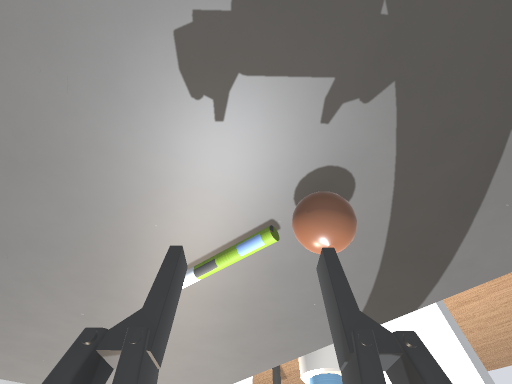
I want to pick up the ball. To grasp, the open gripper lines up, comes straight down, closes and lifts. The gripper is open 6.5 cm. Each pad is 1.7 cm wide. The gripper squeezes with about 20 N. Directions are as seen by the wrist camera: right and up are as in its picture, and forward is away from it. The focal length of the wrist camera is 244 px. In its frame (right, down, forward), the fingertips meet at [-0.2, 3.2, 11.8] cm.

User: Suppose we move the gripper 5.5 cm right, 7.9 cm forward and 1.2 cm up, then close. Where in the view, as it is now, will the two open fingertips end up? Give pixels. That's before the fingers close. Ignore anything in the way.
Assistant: [281, 216] and [361, 217]

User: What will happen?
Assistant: It's held firmly, and lifts cleanly.

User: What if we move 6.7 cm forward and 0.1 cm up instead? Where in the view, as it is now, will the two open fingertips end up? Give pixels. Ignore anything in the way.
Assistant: [210, 231] and [296, 233]

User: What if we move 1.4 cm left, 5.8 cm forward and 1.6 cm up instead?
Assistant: [189, 213] and [279, 214]

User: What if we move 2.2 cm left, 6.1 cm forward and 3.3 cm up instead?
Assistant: [179, 189] and [267, 191]
